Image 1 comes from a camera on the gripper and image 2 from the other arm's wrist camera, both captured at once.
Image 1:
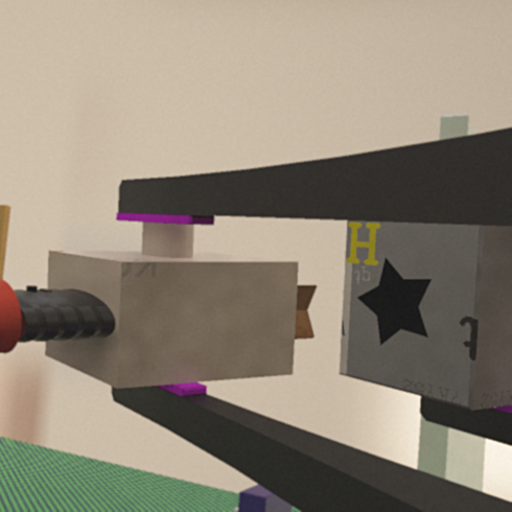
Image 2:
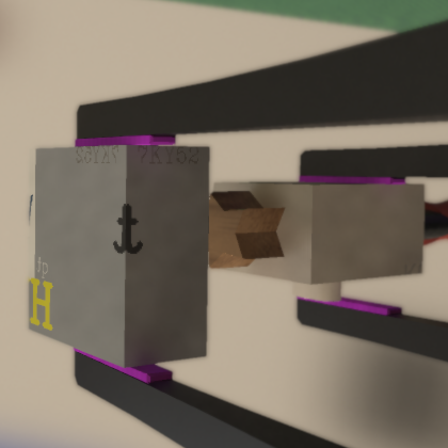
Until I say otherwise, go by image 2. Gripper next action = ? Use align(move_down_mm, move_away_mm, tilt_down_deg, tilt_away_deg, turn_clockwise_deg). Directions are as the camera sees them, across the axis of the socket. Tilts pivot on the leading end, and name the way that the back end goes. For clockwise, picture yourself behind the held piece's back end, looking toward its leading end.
align(1.3, -4.9, 0, -2, 0)
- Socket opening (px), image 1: (395, 303)
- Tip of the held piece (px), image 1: (291, 306)
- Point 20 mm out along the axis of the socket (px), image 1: (316, 306)
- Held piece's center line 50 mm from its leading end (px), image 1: (37, 314)
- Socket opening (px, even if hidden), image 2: (146, 242)
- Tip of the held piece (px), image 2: (218, 231)
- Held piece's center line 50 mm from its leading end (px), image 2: (389, 223)
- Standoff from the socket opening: 21 mm
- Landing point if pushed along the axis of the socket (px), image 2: (128, 235)
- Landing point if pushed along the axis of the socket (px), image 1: (372, 303)

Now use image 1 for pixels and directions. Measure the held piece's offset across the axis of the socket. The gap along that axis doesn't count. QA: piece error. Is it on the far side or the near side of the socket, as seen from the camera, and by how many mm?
Far side, 5 mm
